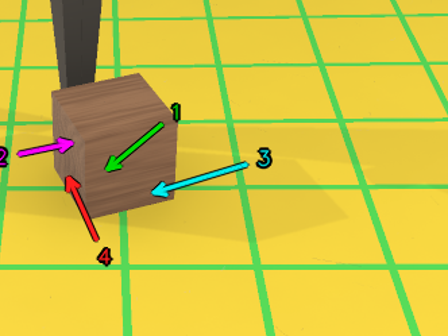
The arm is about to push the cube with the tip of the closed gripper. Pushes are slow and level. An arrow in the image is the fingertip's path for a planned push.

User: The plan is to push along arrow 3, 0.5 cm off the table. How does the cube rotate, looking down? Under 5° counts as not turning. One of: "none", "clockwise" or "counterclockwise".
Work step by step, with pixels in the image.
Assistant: The push goes from [245, 164] to [154, 192].
In the image, it goes mostly left.
The center of mass is at [112, 145]. Projected to the push's height, it's at [112, 173].
The push's line passes below the center of mass.
Pushing left, below the center of mass, turns it clockwise.
Answer: clockwise
